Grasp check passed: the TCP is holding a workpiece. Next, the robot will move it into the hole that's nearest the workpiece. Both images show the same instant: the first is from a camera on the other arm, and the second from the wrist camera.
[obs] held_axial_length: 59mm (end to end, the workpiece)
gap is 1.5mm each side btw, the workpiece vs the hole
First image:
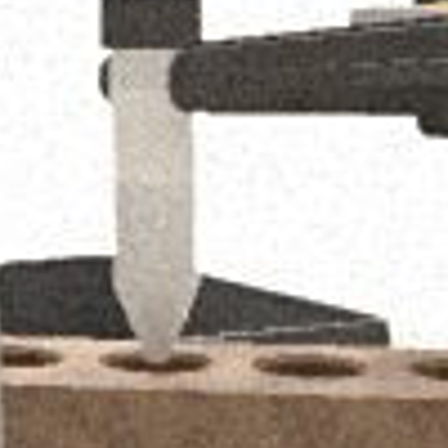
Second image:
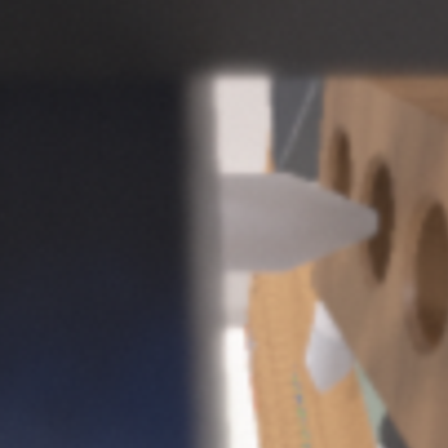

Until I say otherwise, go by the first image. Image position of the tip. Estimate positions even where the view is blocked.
(157, 360)
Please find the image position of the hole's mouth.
(157, 361)
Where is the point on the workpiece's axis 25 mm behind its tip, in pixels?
(154, 203)
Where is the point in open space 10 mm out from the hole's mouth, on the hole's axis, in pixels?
(156, 298)
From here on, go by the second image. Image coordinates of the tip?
(373, 223)
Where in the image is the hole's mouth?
(374, 223)
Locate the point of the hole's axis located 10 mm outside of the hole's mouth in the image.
(298, 223)
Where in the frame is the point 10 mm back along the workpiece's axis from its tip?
(297, 223)
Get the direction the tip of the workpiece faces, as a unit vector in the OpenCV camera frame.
[1.00, 0.00, 0.00]
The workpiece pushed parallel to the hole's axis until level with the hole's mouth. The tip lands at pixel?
(374, 223)
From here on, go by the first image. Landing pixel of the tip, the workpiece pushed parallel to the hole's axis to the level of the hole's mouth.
(157, 361)
